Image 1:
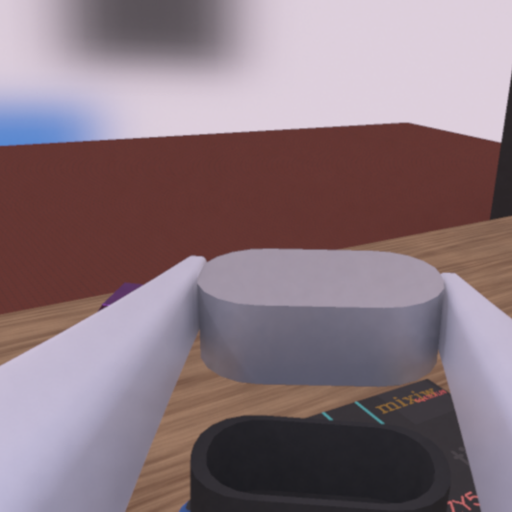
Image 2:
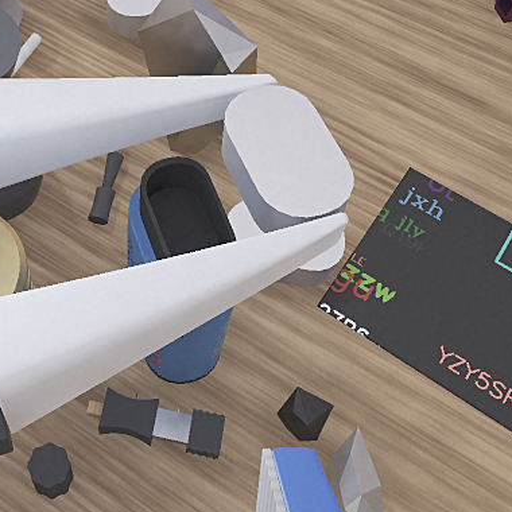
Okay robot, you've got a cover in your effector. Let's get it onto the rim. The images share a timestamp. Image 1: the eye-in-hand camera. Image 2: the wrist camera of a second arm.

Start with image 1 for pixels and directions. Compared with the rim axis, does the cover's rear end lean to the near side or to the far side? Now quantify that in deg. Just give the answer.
2° to the near side
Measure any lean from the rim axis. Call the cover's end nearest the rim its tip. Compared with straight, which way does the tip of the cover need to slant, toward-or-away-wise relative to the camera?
Toward the camera
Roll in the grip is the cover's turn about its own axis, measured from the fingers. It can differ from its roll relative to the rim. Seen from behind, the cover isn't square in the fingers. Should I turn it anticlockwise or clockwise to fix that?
clockwise
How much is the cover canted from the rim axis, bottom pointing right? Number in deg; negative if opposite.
+2
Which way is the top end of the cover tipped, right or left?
It's tipped left.
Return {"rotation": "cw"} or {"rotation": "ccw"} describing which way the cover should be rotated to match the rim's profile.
{"rotation": "cw"}
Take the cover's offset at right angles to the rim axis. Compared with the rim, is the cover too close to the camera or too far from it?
Too far
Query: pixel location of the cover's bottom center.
(318, 348)
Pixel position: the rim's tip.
(320, 458)
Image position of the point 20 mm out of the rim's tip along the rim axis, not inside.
(327, 353)
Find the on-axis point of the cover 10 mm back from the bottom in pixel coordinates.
(319, 306)
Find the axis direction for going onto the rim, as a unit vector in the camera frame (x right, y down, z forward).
[-0.05, 0.94, 0.33]
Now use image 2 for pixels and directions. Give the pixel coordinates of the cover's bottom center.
(280, 177)
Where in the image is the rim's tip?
(187, 213)
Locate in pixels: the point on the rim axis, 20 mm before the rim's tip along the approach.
(192, 181)
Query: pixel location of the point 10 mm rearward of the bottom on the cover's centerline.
(284, 160)
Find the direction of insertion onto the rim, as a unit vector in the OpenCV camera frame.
[0.01, 0.54, 0.84]
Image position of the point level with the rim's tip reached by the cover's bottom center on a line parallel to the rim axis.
(278, 184)
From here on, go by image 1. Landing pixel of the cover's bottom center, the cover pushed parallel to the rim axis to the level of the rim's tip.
(317, 365)
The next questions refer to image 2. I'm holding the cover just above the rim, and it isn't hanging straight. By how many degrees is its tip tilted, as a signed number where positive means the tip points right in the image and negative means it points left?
3°
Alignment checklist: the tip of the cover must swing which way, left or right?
left
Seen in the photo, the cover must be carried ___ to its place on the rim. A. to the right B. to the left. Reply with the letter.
B
